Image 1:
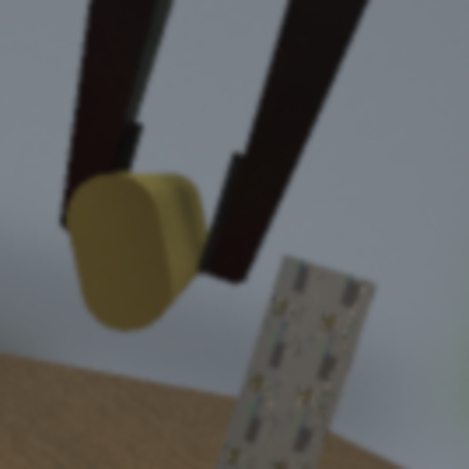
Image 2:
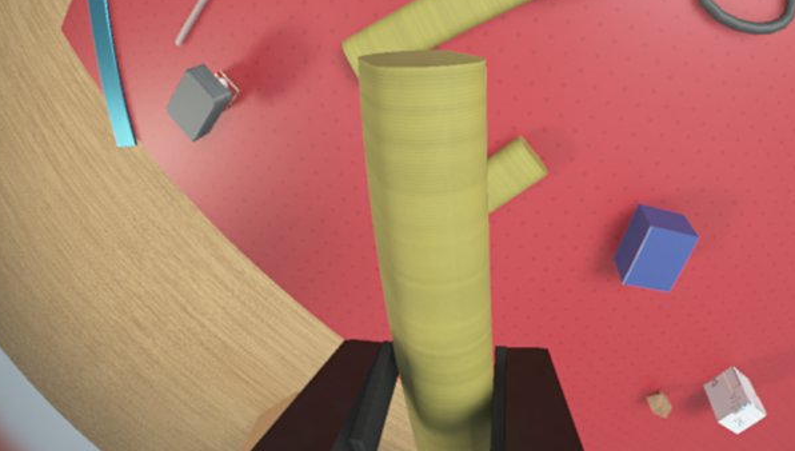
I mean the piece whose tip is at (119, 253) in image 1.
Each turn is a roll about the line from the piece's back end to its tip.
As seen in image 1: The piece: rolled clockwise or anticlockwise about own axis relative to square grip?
anticlockwise
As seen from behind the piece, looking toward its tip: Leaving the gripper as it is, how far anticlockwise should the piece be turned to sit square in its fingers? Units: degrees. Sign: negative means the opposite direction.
+28
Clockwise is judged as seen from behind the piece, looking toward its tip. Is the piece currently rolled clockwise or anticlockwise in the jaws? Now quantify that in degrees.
28° clockwise
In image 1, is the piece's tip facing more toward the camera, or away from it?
toward
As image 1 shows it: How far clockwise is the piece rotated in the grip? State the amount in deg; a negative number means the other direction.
-28
